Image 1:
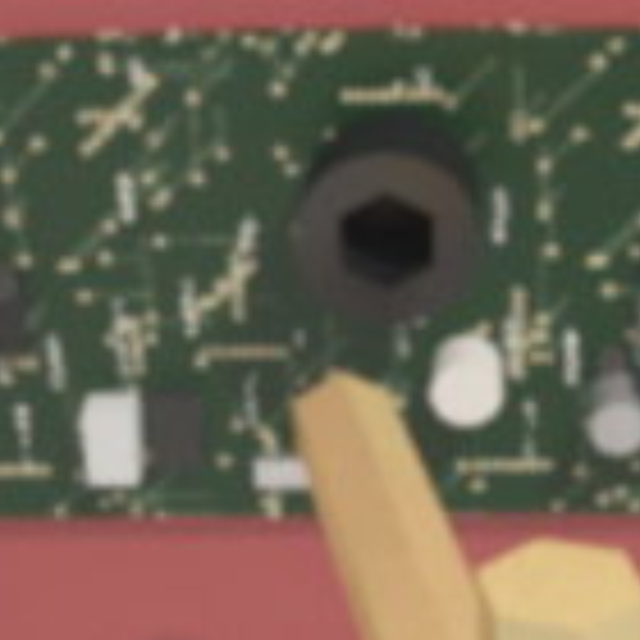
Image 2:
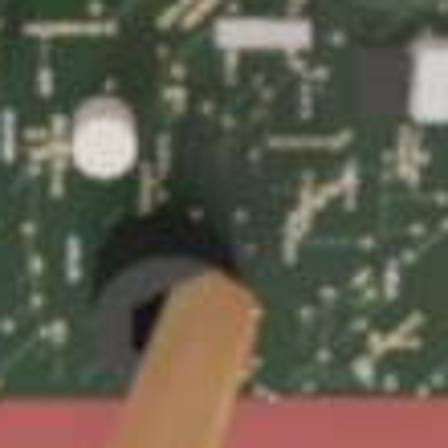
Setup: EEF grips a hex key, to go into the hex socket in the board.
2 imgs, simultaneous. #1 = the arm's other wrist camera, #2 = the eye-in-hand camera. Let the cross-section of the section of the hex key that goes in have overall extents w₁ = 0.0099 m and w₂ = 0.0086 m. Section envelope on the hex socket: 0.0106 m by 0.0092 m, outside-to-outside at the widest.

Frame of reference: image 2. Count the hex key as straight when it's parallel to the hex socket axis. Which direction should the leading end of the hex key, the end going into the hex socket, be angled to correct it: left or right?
left
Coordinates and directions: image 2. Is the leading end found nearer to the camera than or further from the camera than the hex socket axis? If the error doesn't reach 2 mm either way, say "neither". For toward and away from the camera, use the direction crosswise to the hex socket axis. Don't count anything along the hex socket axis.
nearer
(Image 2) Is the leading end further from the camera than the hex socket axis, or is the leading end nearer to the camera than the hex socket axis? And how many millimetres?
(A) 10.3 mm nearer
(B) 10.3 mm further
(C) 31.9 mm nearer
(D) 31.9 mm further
A
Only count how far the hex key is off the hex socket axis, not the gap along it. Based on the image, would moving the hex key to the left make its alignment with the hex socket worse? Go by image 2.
No
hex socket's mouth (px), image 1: [386, 241]
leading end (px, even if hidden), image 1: [340, 418]
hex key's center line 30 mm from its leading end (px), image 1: [405, 579]
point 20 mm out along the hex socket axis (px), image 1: [376, 326]
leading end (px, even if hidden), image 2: [214, 310]
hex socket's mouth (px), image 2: [169, 328]
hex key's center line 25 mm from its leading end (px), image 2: [169, 433]
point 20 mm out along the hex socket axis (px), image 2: [178, 417]
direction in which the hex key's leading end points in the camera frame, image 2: [0.18, -0.53, 0.83]
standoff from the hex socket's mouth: 16.4 mm
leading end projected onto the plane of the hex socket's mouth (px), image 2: [205, 242]
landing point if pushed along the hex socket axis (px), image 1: [351, 343]
